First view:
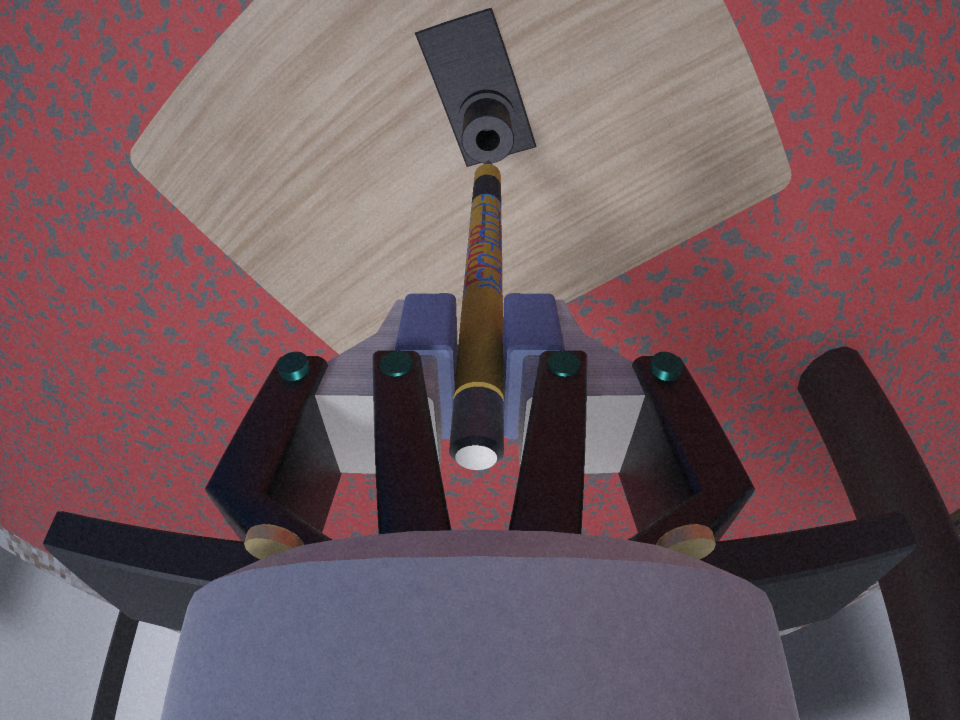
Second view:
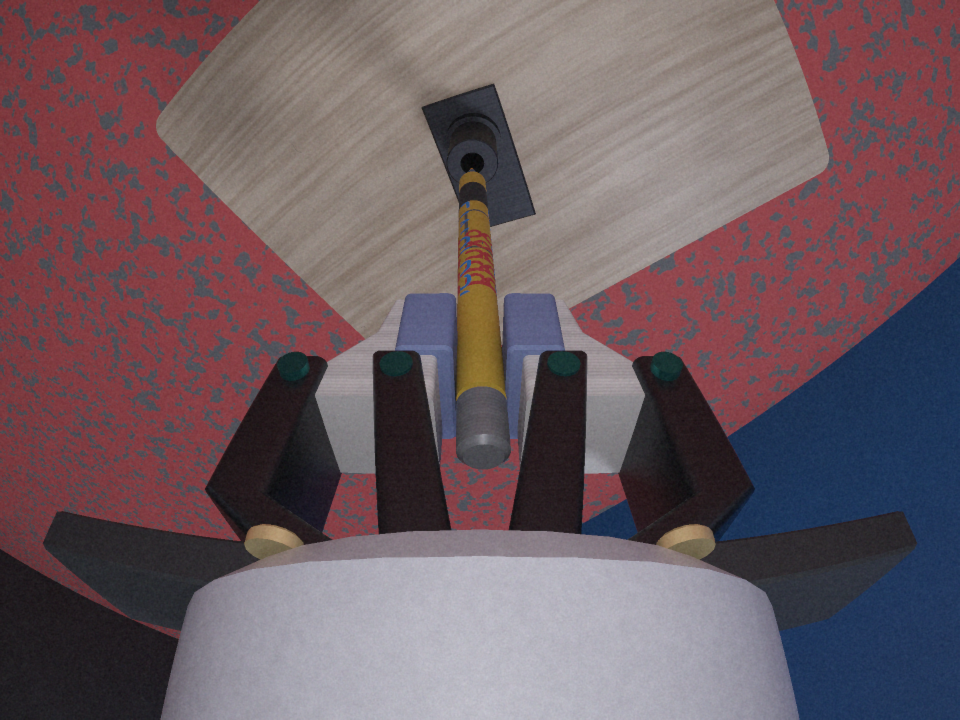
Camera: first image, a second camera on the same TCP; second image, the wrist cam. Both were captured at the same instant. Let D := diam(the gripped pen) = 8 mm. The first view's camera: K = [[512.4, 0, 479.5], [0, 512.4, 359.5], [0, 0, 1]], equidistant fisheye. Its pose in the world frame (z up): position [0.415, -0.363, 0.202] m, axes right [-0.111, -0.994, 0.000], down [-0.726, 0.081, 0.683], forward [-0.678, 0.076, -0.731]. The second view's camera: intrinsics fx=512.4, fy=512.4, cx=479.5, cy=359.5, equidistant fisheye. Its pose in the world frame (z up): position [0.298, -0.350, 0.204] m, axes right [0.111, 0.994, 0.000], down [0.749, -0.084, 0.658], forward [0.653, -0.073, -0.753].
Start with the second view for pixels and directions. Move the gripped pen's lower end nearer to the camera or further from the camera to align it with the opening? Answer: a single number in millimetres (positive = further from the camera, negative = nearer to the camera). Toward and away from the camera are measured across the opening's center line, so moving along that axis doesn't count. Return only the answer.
2.7
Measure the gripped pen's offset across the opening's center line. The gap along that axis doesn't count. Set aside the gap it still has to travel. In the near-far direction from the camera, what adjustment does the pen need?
Move it farther from the camera.
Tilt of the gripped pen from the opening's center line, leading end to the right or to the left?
left
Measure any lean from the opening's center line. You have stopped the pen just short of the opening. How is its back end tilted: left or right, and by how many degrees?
Right, 2°
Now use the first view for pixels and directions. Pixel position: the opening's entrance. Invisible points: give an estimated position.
x=487, y=140
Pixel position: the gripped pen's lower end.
x=488, y=161
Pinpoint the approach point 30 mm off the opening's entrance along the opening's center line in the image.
x=489, y=171
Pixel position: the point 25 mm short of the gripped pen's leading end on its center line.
x=487, y=191
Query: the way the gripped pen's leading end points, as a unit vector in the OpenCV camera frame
[0.03, -0.68, 0.73]
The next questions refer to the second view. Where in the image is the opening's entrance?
x=472, y=163
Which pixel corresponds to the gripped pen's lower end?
x=471, y=169
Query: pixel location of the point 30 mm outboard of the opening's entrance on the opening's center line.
x=471, y=195
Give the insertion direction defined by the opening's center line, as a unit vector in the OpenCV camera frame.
[0.00, -0.66, 0.75]
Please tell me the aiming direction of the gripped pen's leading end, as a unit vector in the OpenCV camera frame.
[-0.03, -0.66, 0.75]
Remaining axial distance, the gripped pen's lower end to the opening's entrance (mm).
13.6 mm
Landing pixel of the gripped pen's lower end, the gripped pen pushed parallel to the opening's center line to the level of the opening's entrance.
x=472, y=156
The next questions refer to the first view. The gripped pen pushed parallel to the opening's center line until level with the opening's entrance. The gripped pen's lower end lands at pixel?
x=487, y=147
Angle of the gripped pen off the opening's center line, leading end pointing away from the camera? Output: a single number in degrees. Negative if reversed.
0
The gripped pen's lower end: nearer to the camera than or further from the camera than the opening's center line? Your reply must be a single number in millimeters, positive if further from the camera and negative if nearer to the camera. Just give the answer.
2.7
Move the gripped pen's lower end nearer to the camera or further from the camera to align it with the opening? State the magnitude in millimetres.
2.7 mm nearer
